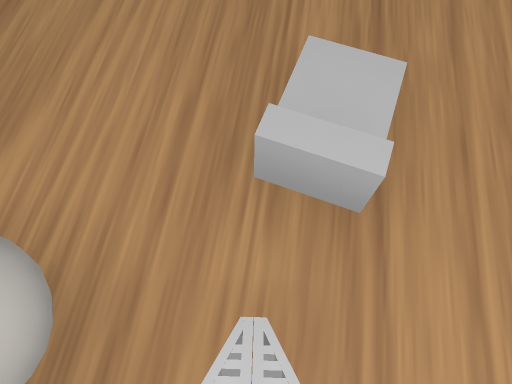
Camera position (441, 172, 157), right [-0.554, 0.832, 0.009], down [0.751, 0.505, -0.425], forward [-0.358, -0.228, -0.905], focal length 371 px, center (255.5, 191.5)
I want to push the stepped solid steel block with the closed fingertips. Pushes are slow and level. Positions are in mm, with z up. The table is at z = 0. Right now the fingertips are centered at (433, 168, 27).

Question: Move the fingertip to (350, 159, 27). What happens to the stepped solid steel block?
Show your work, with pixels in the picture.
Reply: The push goes from (253, 334) to (347, 145).
In the picture, it goes mostly up.
The center of mass is at (330, 123). Projected to the push's height, it's at (337, 103).
The push's line passes right of the center of mass.
Pushing up, right of the center of mass, turns it counterclockwise.
Answer: It slides, and turns counterclockwise by about 10° (seen from above).

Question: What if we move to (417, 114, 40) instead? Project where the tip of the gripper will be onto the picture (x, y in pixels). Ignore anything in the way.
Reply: (149, 197)

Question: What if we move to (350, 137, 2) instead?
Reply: (296, 150)
